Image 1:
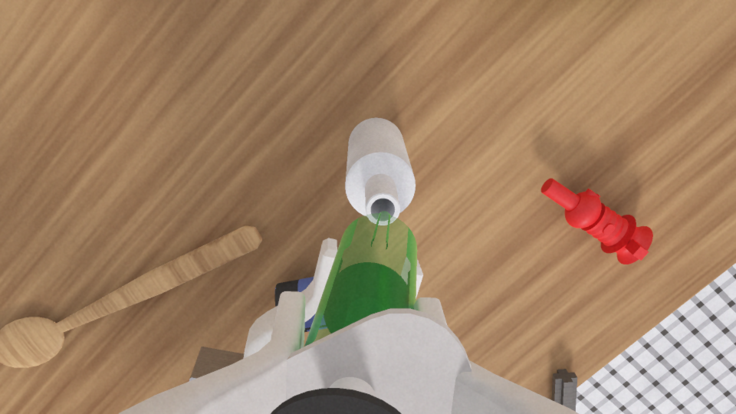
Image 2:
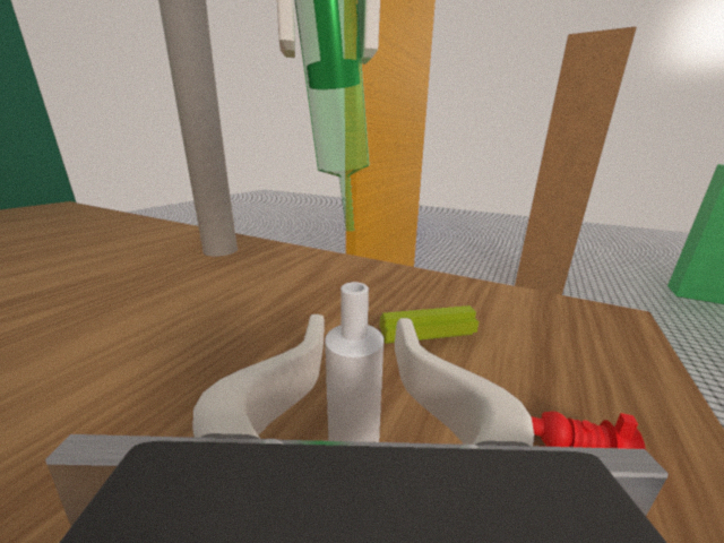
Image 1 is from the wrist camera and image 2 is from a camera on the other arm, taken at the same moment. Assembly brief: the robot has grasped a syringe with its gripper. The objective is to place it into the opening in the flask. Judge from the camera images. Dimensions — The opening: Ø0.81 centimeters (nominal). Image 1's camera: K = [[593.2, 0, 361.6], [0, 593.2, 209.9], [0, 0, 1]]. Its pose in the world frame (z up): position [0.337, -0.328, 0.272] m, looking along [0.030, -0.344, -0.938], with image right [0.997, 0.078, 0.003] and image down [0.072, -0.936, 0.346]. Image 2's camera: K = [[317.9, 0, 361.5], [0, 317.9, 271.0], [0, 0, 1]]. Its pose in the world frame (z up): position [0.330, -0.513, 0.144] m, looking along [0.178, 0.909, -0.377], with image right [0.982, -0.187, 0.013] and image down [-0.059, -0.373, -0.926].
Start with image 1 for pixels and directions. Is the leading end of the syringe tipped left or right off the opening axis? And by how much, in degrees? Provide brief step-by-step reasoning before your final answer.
Leading end at (384, 216)
50 mm back along its center line: (369, 297)
If it were straight, that would be at (393, 300)
The difference has a component of 23.3 px left
At about 4.72 px/mm, that's 23.3 / 4.72 = 4.9 mm
Its back end leans asin(4.9 / 50) = 6° that way, so its leading end points right
Final answer: right, 6°
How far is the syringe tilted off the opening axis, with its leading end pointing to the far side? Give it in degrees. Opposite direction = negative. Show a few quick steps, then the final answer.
Leading end at (384, 216)
50 mm back along its center line: (369, 297)
If it were straight, that would be at (393, 300)
The difference has a component of 5.0 px to the near side
At about 4.18 px/mm, that's 5.0 / 4.18 = 1.2 mm
Its back end leans asin(1.2 / 50) = 1° that way, so its leading end points to the far side
Final answer: +1
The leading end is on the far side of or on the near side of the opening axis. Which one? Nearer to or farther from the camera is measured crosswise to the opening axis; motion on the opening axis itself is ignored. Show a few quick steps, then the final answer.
Image 1: leading end at (384, 216), opening at (382, 209)
Image 2: leading end at (350, 230), opening at (354, 287)
Let g be the gap along the axis, d the offset away from image 1's camera, and s the offset to the right in image 1
s ≈ 0.3 mm
In image 1 it looks 2.1 mm out along the axis: 0.35 g + 0.94 d = 2.1
In image 2 it looks 23.2 mm out along the axis: 0.91 g - 0.4 d + 0.15 s = 23.2
Solving: g = 22.7 mm, d = -6.2 mm
Final answer: near side
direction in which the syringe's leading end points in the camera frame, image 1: [0.10, -0.33, 0.94]
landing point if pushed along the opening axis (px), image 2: (350, 281)
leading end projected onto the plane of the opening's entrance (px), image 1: (381, 191)
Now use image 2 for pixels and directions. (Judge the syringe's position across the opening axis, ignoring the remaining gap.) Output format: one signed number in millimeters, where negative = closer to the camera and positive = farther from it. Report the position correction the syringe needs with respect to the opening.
-5.9
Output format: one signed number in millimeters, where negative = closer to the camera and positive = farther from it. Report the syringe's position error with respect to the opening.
5.9
